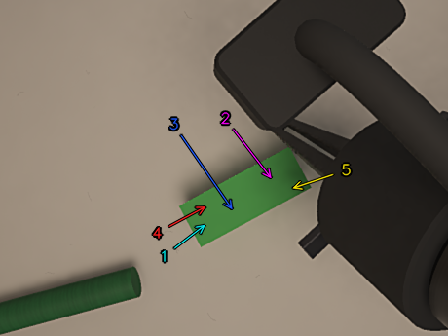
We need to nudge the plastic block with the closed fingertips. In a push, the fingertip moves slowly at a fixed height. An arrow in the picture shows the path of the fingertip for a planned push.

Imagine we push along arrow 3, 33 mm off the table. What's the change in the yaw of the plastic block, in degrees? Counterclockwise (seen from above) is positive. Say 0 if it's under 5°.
29

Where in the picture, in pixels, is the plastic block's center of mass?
(244, 195)

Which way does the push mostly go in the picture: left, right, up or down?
down

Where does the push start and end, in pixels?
From (181, 135) to (231, 208)
